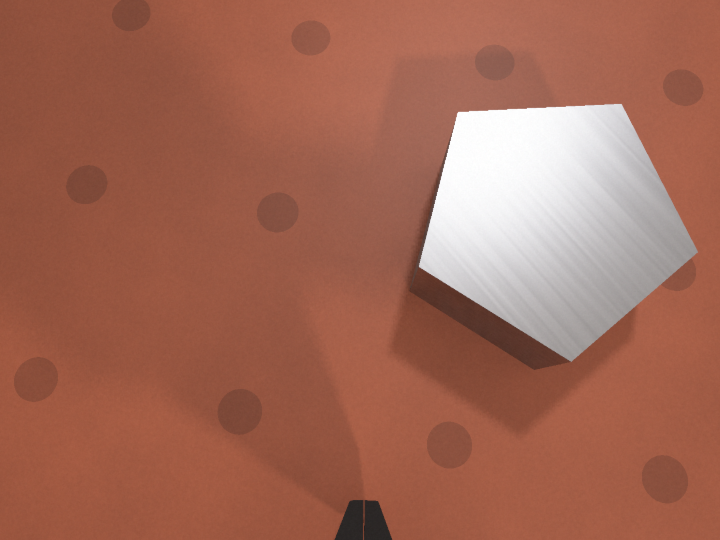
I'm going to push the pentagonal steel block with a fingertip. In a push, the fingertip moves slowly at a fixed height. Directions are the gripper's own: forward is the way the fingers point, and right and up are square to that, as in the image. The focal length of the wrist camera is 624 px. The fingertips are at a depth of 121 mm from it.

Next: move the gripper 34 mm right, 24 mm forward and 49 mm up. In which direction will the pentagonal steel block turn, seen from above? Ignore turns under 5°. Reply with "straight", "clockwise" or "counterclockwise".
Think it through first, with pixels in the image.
The push goes from (363, 517) to (524, 247).
In the image, it goes mostly up.
The center of mass is at (535, 233). Projected to the push's height, it's at (527, 242).
The push's line passes through the center of mass.
Pushing up, through the center of mass, slides it with almost no turn.
Answer: straight
